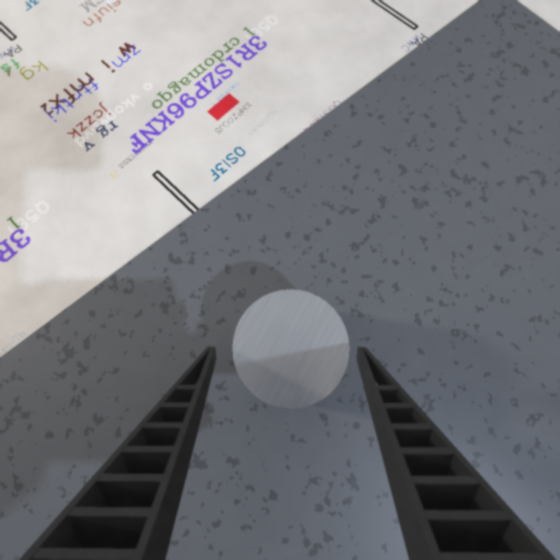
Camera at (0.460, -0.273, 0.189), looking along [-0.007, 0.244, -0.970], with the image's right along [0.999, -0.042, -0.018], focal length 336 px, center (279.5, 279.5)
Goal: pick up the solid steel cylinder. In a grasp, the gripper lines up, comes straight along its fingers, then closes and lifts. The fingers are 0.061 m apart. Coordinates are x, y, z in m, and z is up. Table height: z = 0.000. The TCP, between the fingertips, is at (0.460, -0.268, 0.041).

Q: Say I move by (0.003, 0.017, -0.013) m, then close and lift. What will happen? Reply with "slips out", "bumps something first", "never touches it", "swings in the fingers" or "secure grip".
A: secure grip

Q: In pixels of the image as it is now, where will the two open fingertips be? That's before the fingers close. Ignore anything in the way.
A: (227, 316) and (354, 316)

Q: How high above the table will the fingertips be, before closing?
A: 0.028 m

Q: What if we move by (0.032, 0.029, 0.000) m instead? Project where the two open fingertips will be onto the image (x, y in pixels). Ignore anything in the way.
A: (285, 284) and (420, 283)

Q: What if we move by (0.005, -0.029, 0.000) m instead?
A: (226, 423) and (375, 424)

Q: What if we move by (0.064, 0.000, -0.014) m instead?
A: (356, 347) and (487, 347)

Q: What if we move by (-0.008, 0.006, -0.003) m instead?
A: (199, 340) and (336, 340)

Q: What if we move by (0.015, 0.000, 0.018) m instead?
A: (245, 349) and (407, 349)

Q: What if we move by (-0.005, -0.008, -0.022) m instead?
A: (214, 370) and (338, 370)
